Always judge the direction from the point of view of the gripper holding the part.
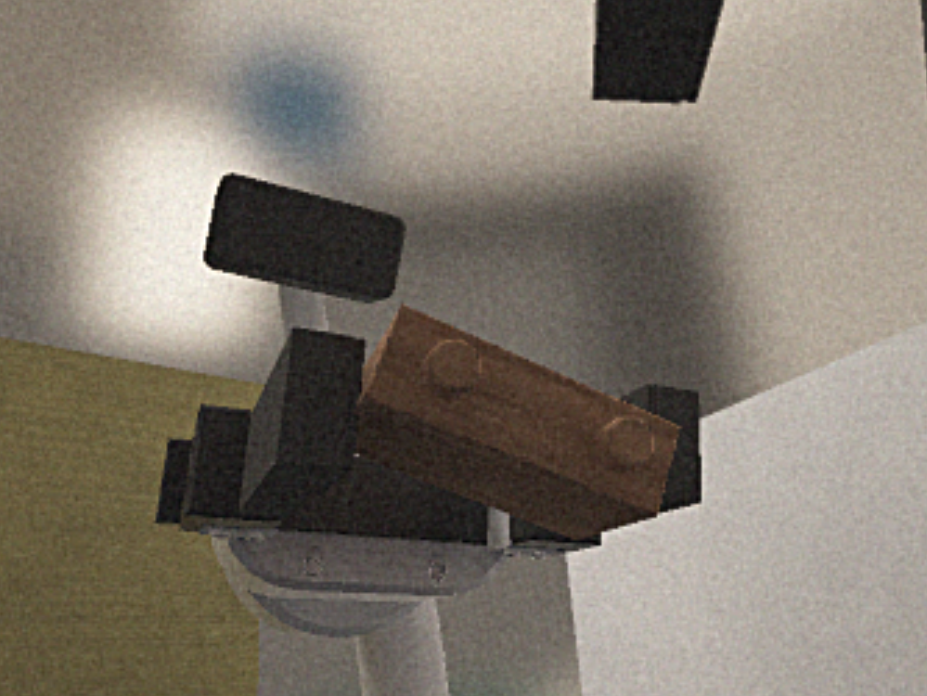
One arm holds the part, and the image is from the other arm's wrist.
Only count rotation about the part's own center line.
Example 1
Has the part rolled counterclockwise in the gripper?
yes
